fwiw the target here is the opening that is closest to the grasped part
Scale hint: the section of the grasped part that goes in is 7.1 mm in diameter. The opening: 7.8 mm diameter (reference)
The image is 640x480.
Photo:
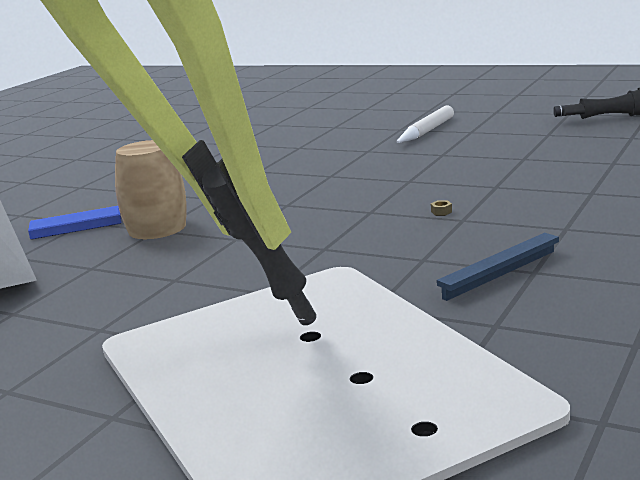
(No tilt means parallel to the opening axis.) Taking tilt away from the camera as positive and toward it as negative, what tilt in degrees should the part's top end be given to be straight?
+16°
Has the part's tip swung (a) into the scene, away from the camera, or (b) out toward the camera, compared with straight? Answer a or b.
a
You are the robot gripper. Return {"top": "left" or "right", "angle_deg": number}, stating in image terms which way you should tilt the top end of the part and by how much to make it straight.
{"top": "right", "angle_deg": 18}
